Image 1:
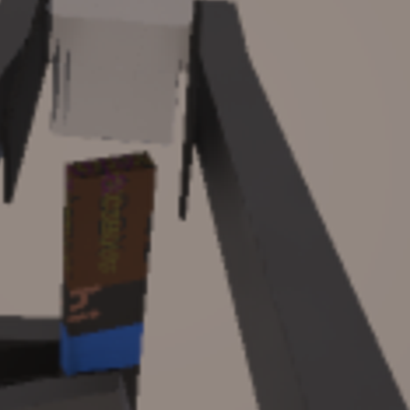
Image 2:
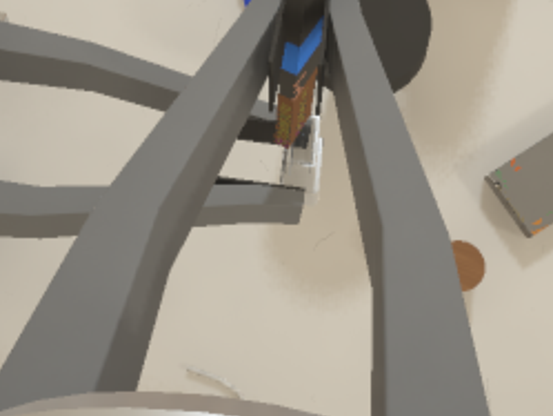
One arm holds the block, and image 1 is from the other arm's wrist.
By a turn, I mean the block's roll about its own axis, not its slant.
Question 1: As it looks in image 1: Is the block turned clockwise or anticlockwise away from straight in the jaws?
anticlockwise

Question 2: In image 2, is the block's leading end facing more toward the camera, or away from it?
away

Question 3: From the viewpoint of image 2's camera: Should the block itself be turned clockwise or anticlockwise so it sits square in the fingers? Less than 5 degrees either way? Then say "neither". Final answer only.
anticlockwise

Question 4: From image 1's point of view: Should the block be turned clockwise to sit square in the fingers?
yes

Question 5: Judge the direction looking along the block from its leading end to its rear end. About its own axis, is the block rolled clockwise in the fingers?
no
